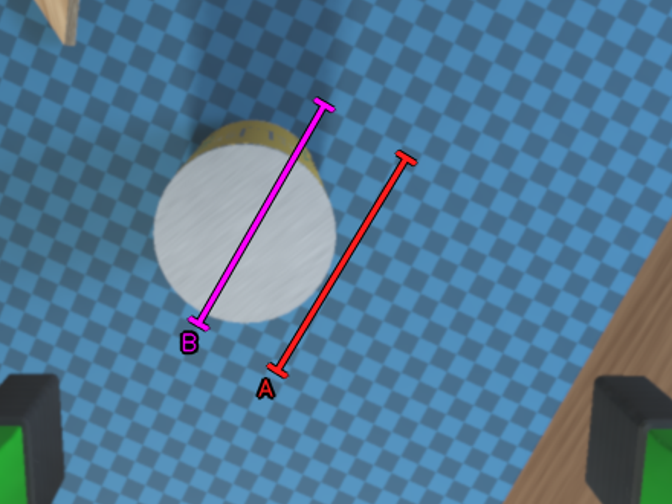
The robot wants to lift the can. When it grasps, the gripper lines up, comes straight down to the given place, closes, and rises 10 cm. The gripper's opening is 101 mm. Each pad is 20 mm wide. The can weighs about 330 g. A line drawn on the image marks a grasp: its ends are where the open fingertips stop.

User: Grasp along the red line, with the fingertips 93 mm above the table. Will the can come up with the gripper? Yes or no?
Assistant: No
